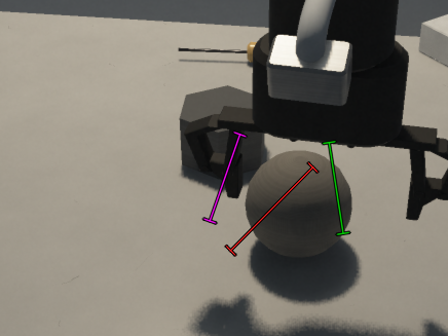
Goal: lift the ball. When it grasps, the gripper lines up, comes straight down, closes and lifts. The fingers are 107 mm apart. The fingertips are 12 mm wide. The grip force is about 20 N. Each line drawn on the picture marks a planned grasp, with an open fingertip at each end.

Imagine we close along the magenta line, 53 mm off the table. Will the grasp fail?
Yes
